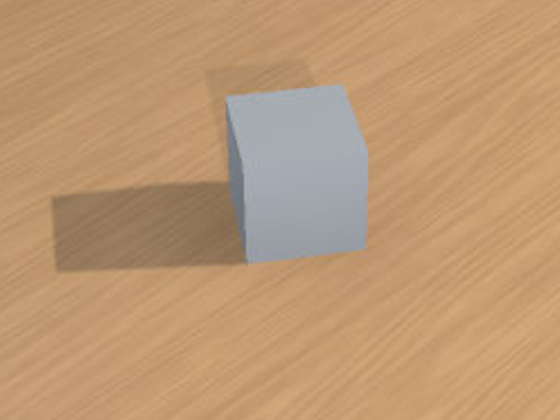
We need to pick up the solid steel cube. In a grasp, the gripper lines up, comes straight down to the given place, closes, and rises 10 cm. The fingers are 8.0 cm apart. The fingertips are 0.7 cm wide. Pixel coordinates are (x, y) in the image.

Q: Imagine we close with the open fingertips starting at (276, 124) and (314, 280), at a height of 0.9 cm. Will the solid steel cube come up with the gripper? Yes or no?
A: Yes
